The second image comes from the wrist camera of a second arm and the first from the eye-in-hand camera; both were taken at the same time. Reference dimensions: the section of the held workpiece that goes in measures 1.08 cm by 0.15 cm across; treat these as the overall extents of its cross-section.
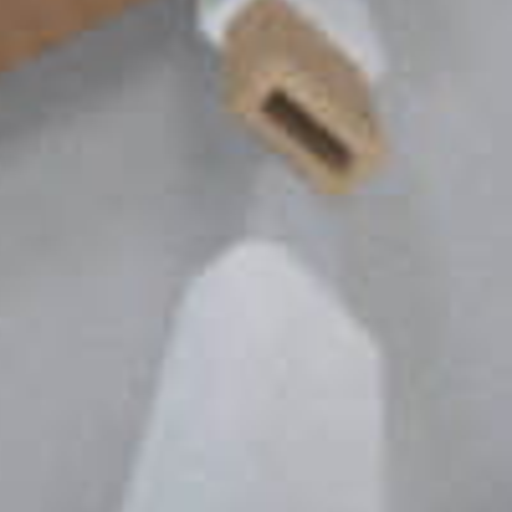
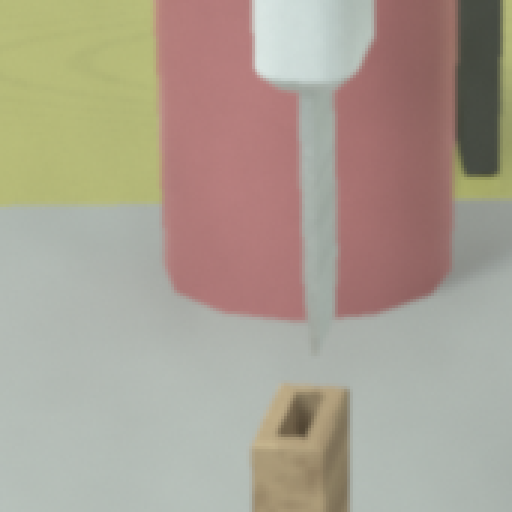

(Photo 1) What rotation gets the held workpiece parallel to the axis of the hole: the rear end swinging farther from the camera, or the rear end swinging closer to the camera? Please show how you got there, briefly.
If it were straight, the held workpiece would be seen about 25° from end-on
It's seen about 20° from end-on
Its rear end leans 25 - 20 = 5° closer to the camera, so its leading end points farther from the camera
=> Farther
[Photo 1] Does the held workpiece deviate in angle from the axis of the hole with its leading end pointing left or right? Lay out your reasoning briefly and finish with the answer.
Leading end at x=299, y=187
50 mm back along its center line: x=270, y=429
If it were straight, that would be at x=344, y=486
The difference has a component of 63.5 px left
At about 13.9 px/mm, that's 63.5 / 13.9 = 4.6 mm
Its rear end leans asin(4.6 / 50) = 5° that way, so its leading end points right
=> Right
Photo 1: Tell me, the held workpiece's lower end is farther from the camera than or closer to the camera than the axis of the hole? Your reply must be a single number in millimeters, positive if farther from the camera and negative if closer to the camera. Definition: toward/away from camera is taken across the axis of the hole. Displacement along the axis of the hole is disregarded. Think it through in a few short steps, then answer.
Photo 1: leading end at x=299, y=187, hole at x=308, y=133
Photo 2: leading end at x=323, y=336, hole at x=301, y=414
Let g be the gap along the axis, d the offset away from photo 1's camera, and s the offset to the right in photo 1
s ≈ -1.9 mm
In photo 1 it looks 5.5 mm out along the axis: 0.4 g + 0.92 d + 0.01 s = 5.5
In photo 2 it looks 8.9 mm out along the axis: 0.91 g + 0.27 d + 0.31 s = 8.9
Solving: g = 9.9 mm, d = 1.7 mm
=> 1.7
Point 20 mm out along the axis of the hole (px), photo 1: x=323, y=212
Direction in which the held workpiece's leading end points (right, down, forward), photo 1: [0.11, -0.18, 0.98]
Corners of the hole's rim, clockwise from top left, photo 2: x=296, y=391, x=325, y=393, x=306, y=438, x=275, y=436
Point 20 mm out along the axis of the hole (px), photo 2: x=299, y=252
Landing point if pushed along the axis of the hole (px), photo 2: x=323, y=414
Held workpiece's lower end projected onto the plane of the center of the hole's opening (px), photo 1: x=294, y=150
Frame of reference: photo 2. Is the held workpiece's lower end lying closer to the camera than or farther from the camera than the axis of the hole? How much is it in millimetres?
Closer, 0.3 mm
